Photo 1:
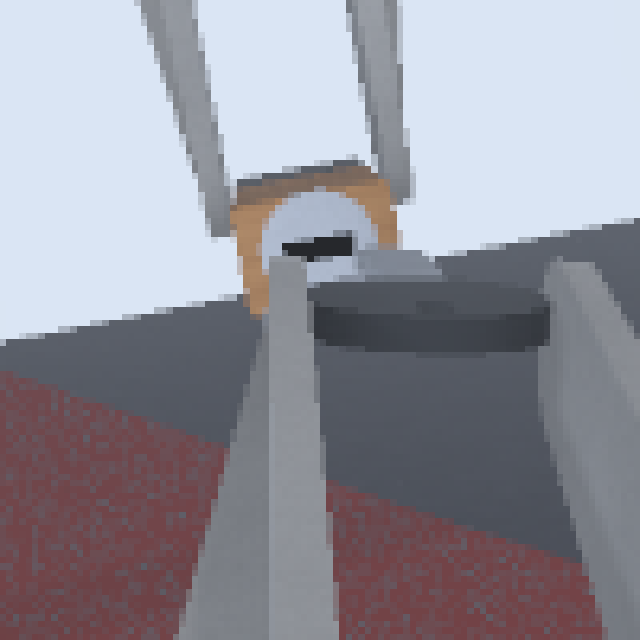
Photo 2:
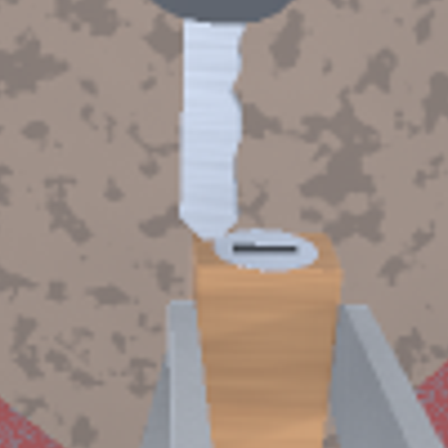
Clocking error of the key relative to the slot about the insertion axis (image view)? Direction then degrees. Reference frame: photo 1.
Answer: CW 12 deg
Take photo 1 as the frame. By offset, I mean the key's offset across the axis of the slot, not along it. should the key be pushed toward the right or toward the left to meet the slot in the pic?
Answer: toward the left
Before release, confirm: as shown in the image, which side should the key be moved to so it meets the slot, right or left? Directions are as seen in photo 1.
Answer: Left
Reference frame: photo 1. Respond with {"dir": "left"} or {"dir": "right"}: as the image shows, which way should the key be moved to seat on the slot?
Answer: {"dir": "left"}
